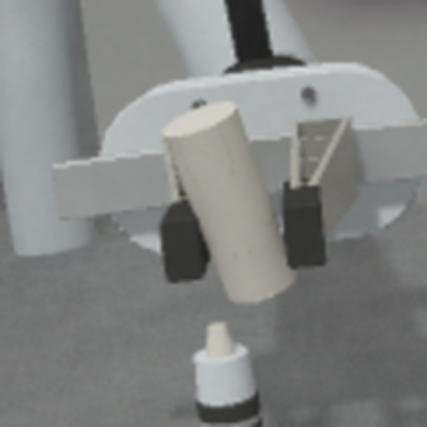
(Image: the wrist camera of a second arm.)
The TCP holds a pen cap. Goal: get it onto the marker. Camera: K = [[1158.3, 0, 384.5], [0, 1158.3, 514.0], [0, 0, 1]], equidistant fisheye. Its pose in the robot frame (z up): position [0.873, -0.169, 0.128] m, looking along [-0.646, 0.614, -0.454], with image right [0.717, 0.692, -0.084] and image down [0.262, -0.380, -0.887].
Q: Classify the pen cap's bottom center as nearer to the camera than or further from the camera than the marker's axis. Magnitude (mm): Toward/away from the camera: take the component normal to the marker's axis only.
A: Hard to tell from this view: probably between 8.0 mm further and 20.0 mm further. A closer look or another angle would help.

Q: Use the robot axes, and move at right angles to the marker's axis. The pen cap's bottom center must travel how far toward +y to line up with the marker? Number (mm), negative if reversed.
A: -15.5

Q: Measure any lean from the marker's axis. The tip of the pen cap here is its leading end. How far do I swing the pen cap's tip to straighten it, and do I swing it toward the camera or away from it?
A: 10°, toward the camera

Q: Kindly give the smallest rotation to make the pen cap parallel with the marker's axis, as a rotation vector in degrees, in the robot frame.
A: [-17, 0, 0]

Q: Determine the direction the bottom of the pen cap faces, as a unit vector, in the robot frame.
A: [-0.01, 0.28, -0.96]

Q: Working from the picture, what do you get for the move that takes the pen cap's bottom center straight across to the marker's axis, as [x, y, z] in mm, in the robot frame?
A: [1.3, -15.5, 0.0]

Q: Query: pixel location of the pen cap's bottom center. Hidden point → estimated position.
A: (262, 284)

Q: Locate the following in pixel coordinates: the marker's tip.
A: (216, 325)

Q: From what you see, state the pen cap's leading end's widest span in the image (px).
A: 73 px

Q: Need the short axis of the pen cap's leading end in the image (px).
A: 31 px

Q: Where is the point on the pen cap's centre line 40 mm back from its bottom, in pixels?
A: (203, 129)

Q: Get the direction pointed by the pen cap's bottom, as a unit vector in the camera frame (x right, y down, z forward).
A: [0.27, 0.74, 0.61]

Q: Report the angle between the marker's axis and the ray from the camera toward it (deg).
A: 73°

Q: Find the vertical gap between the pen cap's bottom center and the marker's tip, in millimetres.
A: 5.3 mm

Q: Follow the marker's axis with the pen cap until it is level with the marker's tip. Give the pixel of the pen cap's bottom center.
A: (265, 306)

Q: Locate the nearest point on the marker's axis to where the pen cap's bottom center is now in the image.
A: (213, 303)
